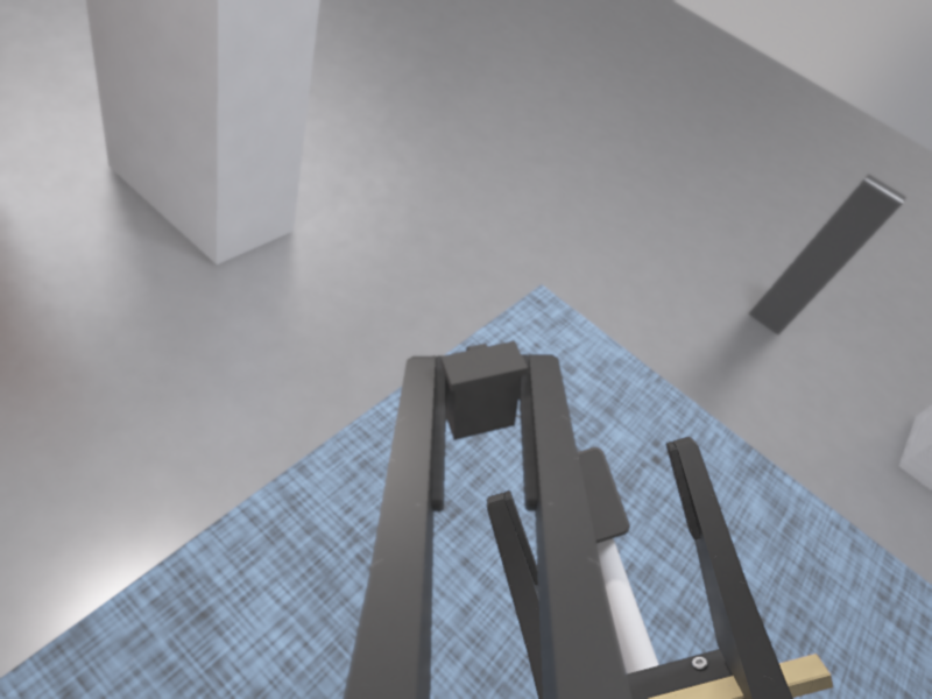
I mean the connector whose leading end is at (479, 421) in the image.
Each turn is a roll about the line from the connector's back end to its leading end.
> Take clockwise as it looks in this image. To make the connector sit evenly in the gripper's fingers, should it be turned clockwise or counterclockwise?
clockwise

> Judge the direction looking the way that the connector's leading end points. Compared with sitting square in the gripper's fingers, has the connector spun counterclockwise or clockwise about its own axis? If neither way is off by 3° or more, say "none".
counterclockwise

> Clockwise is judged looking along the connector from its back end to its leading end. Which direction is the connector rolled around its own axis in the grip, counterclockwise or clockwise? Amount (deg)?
counterclockwise, 17°
